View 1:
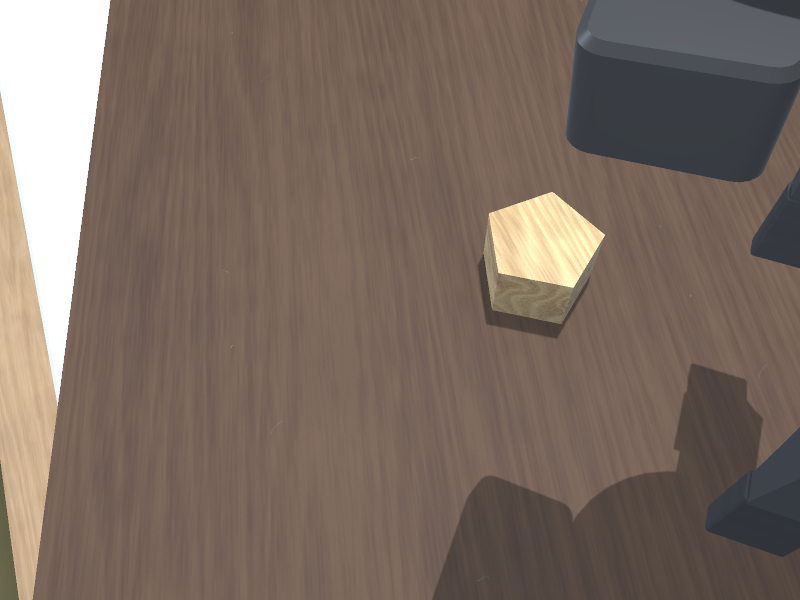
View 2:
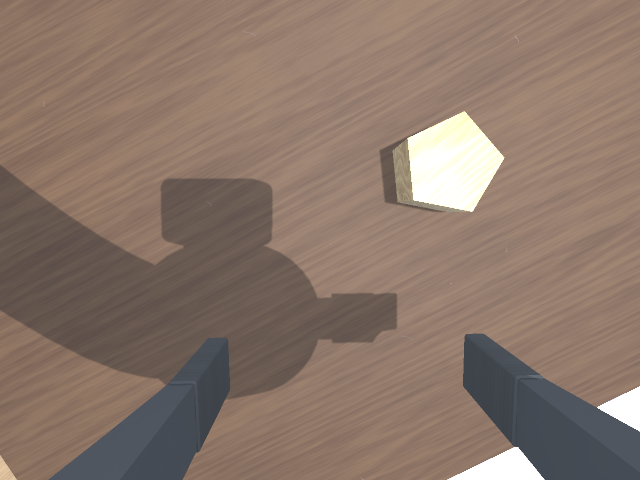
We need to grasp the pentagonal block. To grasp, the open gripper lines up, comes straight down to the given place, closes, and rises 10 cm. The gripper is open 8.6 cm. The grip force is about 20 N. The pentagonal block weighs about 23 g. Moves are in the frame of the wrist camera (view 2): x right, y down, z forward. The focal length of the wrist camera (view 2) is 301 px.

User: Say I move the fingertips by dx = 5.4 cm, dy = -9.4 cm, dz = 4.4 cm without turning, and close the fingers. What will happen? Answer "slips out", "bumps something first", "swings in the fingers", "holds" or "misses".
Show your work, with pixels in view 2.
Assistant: Open fingertips: (359, 145) and (525, 143)
Their height above the table: 1.0 cm
Way in: clear.
The fingers overlap it by 1.8 cm from their tips.
Width at the pads: 4.3 cm
Once gripped, the pads press on it about 20° from head-on.
Weight: about 23 g
Center of mass: (440, 168), 1.3 cm horizontally from the middle of where it's gripped
The pads can hold that.
Answer: holds

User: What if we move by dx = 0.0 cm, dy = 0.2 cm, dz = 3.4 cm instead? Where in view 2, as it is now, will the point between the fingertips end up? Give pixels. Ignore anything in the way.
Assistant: (340, 337)

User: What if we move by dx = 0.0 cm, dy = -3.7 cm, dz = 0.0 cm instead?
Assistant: (346, 261)

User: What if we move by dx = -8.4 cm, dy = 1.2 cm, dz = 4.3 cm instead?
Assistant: (173, 352)

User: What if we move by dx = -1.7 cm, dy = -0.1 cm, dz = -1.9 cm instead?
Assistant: (295, 385)

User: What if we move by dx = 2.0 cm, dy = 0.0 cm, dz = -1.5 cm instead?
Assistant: (414, 382)
